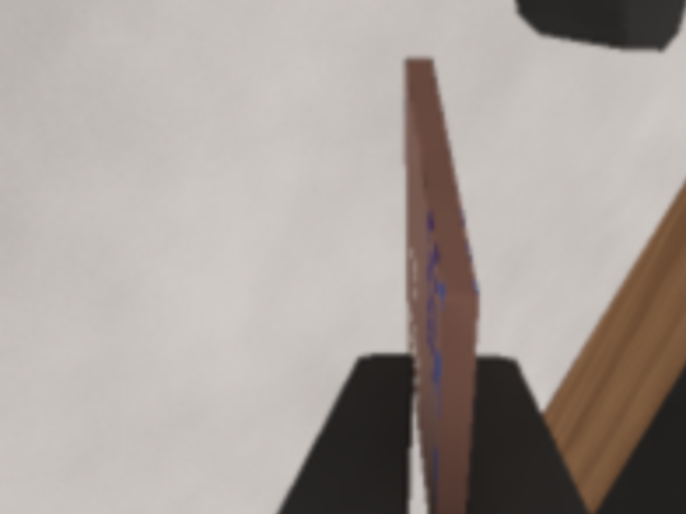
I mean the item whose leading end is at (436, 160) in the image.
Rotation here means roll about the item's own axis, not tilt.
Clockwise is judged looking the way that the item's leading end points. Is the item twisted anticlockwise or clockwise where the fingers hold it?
Clockwise
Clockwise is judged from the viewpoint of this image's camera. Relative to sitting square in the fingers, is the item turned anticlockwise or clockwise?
Anticlockwise
